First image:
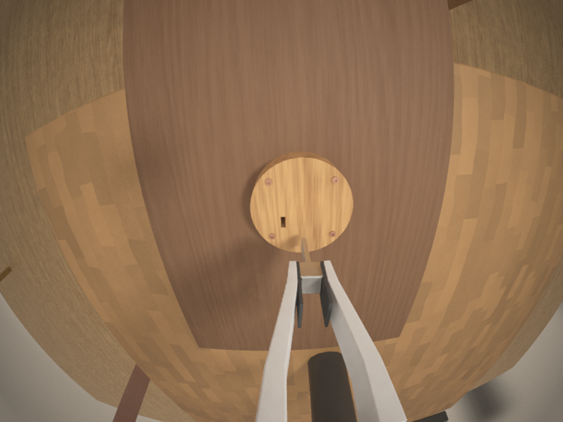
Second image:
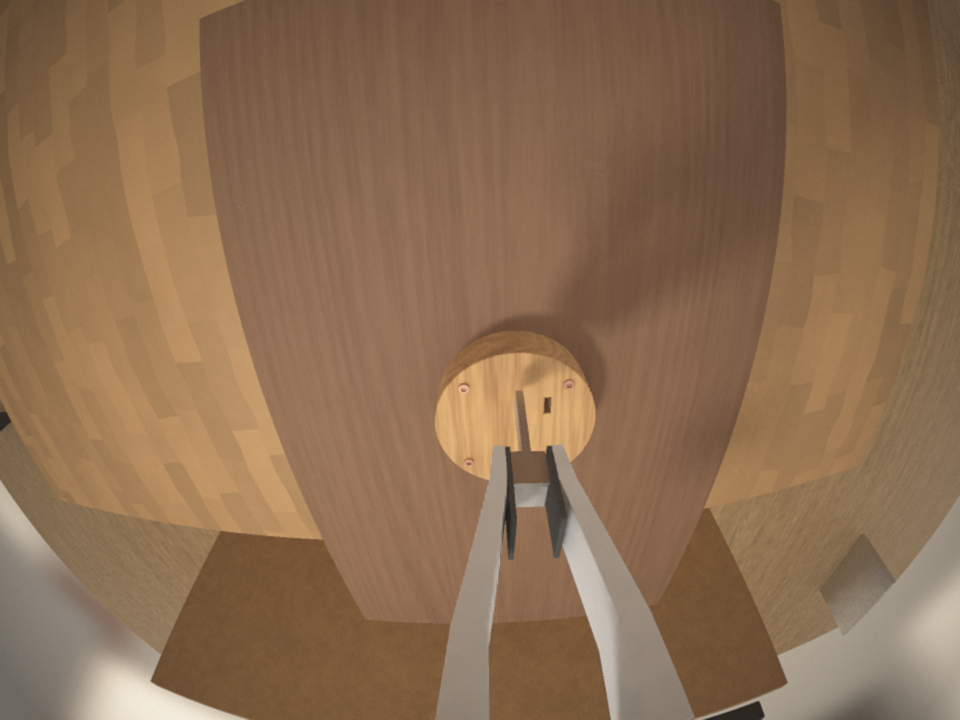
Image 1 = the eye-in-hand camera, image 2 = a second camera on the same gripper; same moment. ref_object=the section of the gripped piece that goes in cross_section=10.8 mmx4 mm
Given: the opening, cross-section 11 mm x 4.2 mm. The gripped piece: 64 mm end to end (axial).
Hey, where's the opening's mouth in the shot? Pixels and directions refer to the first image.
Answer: (283, 222)

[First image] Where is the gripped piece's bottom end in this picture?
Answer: (303, 243)

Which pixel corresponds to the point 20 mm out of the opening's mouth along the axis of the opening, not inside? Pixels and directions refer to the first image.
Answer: (283, 233)

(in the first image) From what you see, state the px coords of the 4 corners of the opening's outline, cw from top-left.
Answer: (280, 217), (285, 217), (285, 227), (281, 227)

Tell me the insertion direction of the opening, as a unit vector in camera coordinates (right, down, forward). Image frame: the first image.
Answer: [0.00, -0.41, 0.91]

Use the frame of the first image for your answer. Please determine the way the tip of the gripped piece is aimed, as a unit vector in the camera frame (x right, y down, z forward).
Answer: [0.00, -0.33, 0.94]

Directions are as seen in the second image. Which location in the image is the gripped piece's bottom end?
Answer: (518, 398)

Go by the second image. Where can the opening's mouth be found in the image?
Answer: (547, 405)

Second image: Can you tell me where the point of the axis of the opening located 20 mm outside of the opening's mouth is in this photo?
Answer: (552, 427)

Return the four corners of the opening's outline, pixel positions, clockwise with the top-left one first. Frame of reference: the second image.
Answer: (544, 397), (551, 397), (550, 413), (543, 413)

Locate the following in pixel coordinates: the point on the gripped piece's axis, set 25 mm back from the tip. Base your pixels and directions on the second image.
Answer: (522, 431)

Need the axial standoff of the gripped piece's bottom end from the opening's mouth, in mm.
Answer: 14 mm

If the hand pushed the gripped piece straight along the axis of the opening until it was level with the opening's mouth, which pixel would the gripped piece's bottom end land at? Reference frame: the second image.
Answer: (516, 385)

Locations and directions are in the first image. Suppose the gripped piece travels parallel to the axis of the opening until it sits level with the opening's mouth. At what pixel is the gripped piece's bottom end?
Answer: (302, 235)

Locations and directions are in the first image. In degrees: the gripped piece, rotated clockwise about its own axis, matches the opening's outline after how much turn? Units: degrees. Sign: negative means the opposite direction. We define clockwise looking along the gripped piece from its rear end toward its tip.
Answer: -2

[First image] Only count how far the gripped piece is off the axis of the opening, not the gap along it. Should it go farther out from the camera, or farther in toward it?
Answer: Farther in toward the camera, 16 mm.

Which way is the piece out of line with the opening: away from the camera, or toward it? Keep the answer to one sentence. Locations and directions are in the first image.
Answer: It is out of line away from the camera.

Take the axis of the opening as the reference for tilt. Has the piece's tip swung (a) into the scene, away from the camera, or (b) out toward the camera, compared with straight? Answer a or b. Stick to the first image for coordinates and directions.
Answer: a

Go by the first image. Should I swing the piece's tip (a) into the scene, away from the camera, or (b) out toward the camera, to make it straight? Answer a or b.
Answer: b

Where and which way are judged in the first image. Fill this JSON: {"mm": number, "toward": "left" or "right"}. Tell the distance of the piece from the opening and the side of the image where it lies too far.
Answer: {"mm": 17, "toward": "right"}
